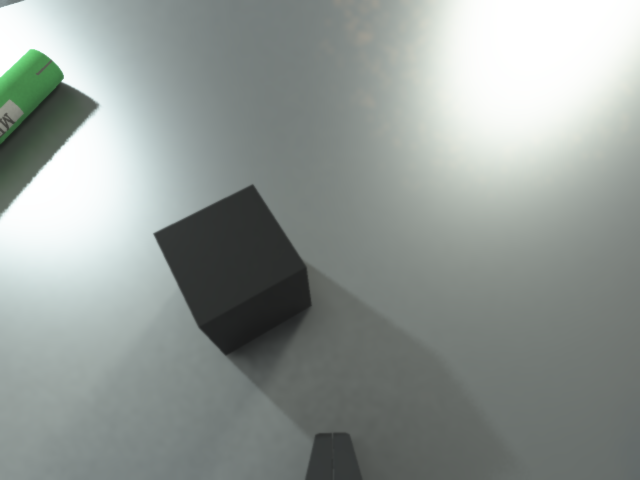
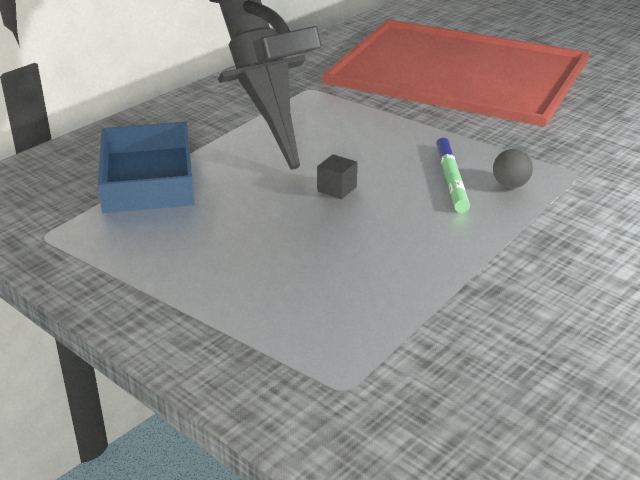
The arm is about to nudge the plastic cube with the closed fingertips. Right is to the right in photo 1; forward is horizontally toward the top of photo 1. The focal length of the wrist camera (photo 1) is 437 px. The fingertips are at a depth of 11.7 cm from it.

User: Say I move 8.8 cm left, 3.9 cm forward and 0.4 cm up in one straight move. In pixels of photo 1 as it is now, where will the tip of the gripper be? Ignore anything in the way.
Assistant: [44, 304]

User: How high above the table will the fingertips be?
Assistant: 1.3 cm

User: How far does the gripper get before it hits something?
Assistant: All the way

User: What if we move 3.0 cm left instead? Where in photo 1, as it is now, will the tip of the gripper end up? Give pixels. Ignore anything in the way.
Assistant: [222, 445]
